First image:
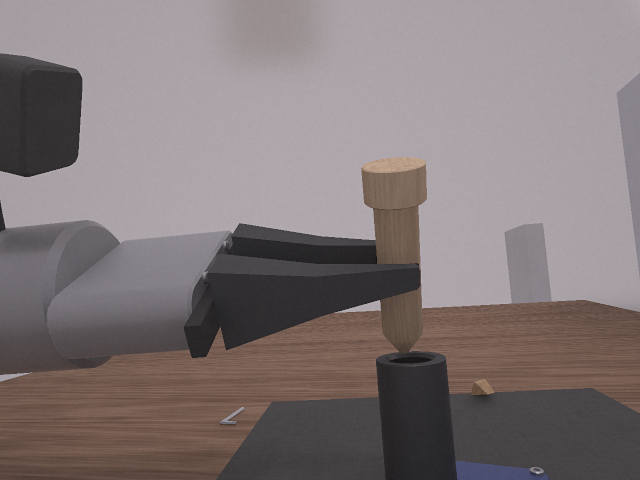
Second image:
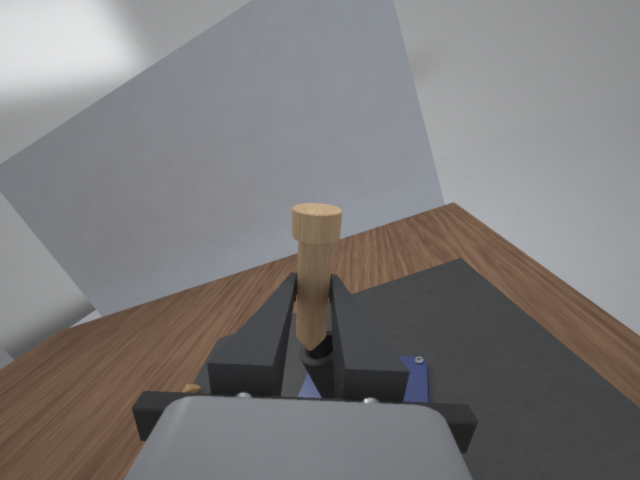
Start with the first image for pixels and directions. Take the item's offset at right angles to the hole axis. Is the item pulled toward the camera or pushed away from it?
pushed

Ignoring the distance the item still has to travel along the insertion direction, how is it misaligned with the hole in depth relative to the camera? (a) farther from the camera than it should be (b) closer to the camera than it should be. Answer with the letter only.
a

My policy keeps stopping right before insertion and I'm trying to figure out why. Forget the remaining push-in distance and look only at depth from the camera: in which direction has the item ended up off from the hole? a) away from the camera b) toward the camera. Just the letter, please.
a

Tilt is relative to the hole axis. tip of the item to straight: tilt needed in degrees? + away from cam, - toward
-25.4°

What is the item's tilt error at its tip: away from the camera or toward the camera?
The tip is off by 25.4° away from the camera.

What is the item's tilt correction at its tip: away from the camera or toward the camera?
The tip needs 25.4° toward the camera.

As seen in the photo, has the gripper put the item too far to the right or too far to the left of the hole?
It has put it too far to the left.

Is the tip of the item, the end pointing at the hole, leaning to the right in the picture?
No

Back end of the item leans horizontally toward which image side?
Right
